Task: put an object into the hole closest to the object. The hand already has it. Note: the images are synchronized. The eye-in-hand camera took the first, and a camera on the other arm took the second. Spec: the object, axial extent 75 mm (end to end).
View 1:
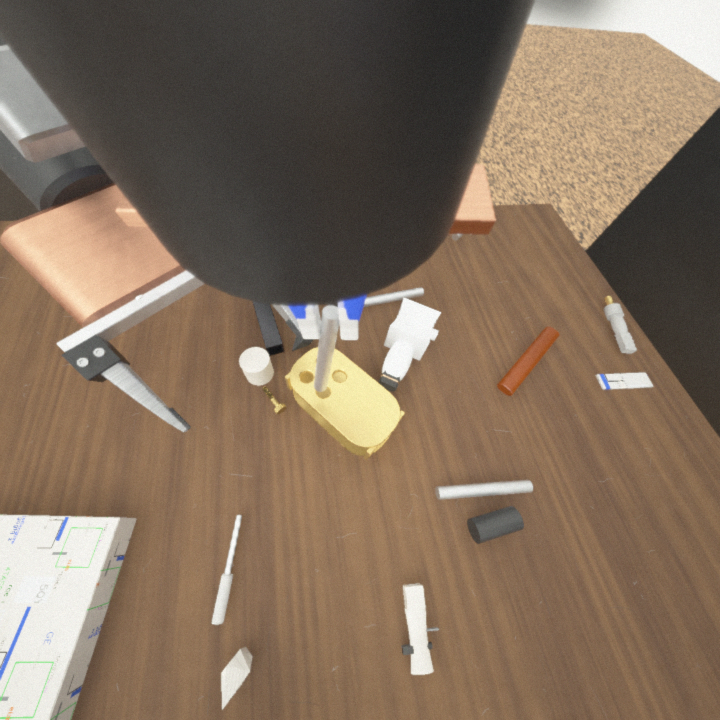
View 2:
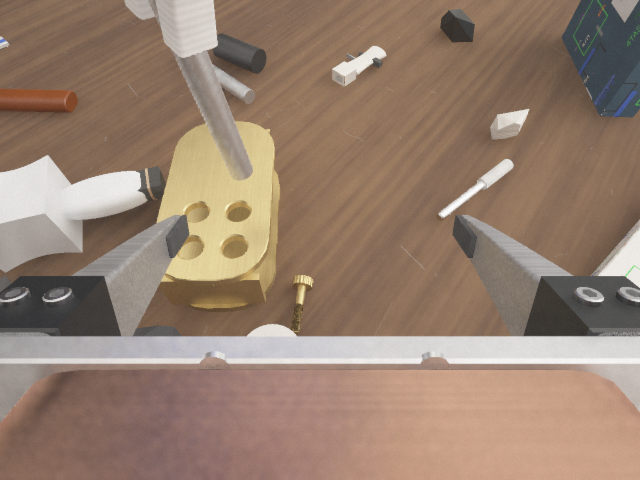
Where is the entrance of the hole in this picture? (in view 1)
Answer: (323,391)

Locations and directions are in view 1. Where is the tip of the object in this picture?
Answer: (320,385)

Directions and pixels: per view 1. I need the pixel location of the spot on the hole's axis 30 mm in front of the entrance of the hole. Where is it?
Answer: (323,374)

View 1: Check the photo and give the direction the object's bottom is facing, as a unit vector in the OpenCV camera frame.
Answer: [-0.18, 0.55, 0.81]

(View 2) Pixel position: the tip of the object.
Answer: (241,171)

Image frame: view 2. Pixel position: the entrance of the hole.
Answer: (238,210)

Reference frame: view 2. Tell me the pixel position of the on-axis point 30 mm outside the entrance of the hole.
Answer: (224,162)

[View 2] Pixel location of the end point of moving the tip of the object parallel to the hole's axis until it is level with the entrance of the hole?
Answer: (250,206)

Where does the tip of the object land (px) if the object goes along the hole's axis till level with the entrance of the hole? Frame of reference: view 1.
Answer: (320,397)

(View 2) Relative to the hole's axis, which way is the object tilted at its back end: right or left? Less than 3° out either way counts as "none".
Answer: Left

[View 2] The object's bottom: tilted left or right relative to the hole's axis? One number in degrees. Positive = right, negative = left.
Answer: 7

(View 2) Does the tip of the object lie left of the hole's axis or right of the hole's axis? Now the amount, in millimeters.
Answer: Right, 5.6 mm

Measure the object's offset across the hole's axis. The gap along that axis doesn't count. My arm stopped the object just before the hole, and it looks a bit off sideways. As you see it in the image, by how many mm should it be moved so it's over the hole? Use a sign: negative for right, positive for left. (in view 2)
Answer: +5.6 mm

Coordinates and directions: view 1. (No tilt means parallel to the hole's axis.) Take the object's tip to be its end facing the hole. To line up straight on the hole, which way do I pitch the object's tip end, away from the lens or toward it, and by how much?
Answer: Away from the lens, 5°

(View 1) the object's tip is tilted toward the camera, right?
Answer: yes
